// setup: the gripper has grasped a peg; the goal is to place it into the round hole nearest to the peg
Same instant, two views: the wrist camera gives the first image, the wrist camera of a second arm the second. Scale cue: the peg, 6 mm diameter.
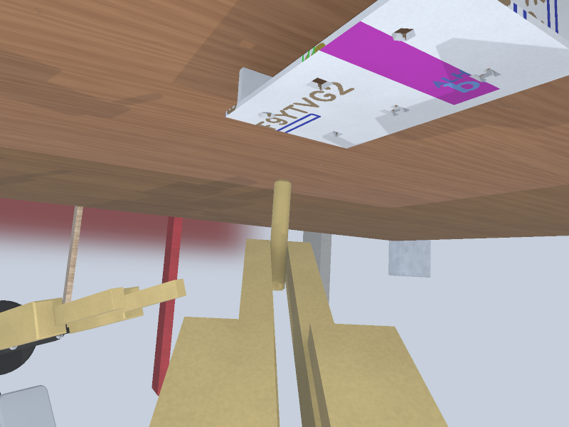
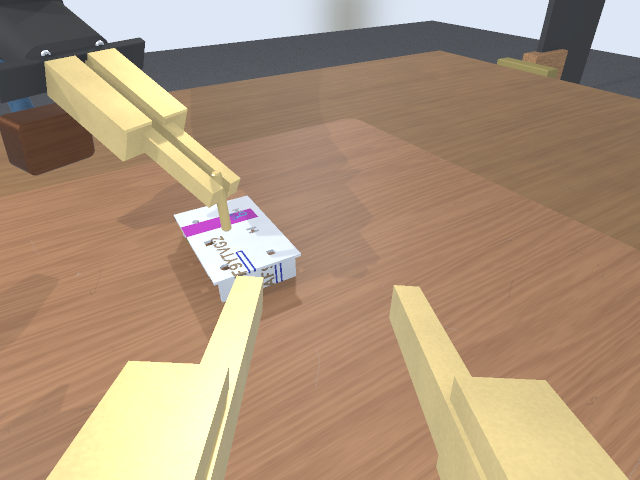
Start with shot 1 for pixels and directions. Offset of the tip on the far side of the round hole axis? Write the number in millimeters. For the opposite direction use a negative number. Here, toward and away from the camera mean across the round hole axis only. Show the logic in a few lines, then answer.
Shot 1: tip at (283, 180), round hole at (266, 115)
Shot 2: tip at (226, 229), round hole at (225, 267)
Let g be the gap along the axis, d the offset away from shot 1's camera, and s the offset to the right in shot 1
s ≈ 7.3 mm
In shot 1 it looks 22.0 mm out along the axis: 0.93 g + 0.36 d - 0.01 s = 22.0
In shot 2 it looks 22.4 mm out along the axis: 0.81 g - 0.43 d + 0.41 s = 22.4
Solving: g = 23.8 mm, d = -0.2 mm
So: -0.2
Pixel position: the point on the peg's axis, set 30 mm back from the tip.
(277, 266)
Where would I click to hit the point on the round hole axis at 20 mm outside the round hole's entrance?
(263, 169)
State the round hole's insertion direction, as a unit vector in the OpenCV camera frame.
[0.06, -0.99, 0.14]
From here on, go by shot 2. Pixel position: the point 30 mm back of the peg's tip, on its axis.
(218, 185)
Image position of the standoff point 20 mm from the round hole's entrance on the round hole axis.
(220, 240)
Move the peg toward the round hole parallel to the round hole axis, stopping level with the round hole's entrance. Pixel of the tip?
(232, 260)
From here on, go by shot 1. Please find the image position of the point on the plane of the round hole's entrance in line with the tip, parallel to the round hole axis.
(286, 116)
